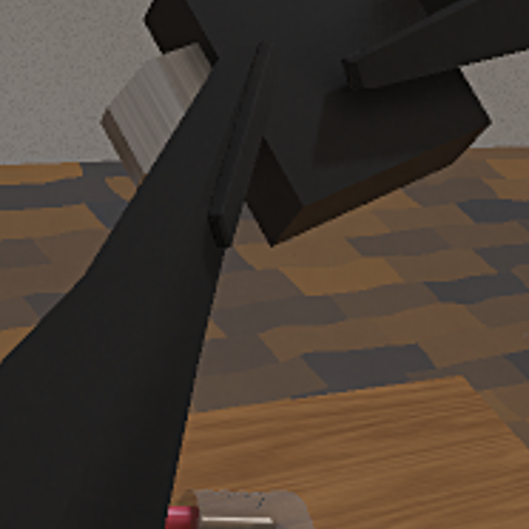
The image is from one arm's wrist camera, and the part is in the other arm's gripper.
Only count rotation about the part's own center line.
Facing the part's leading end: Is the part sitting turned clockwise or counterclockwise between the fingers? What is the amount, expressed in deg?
27.5 degrees counterclockwise
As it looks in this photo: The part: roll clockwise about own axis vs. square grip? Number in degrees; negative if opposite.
-27.5
